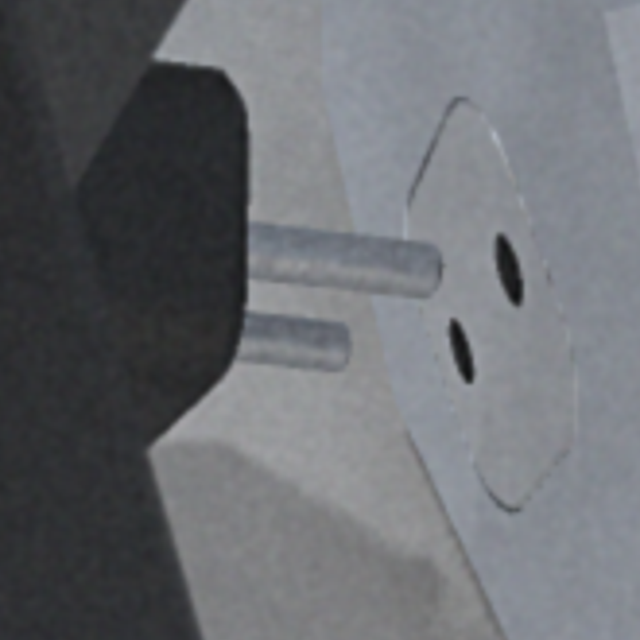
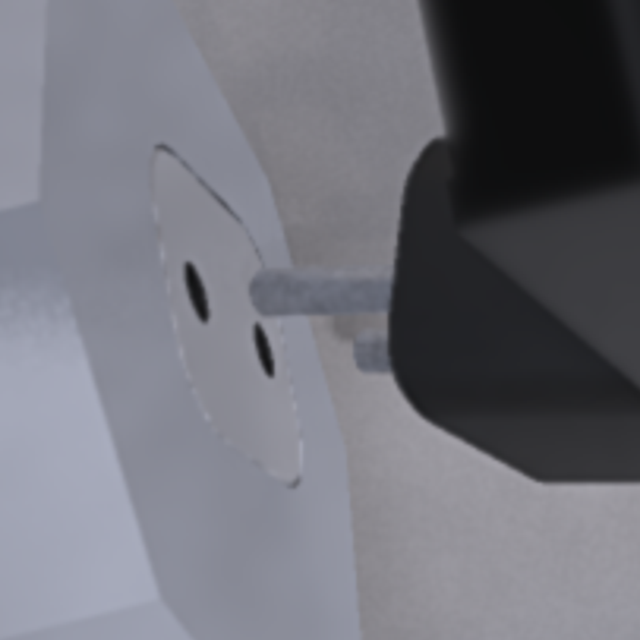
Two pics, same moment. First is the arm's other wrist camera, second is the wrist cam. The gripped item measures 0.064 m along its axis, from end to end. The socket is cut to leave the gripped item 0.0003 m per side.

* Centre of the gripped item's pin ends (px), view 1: (387, 311)
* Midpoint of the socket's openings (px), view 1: (484, 312)
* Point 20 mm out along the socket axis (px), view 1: (242, 373)
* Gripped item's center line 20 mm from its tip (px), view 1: (145, 283)
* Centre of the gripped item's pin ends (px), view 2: (312, 323)
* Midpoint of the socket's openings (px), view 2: (232, 322)
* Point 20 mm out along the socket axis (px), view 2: (439, 272)
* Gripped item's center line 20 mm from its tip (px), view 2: (508, 318)
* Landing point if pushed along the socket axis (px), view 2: (235, 342)
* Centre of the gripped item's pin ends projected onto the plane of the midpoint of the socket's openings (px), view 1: (475, 289)
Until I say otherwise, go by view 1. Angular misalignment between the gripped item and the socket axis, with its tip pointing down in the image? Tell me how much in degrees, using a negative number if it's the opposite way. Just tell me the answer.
20
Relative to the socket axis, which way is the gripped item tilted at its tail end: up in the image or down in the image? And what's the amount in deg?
Up, 20°
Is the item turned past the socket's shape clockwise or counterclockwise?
clockwise
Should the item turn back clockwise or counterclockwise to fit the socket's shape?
counterclockwise
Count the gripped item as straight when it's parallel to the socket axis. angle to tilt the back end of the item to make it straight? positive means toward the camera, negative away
-8°
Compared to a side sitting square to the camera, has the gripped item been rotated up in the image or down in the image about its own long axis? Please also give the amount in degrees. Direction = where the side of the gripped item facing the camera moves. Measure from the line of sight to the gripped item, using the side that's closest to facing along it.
Up, 21°
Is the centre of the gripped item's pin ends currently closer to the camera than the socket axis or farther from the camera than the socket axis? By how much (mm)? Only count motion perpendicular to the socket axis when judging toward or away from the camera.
Farther, 0.5 mm
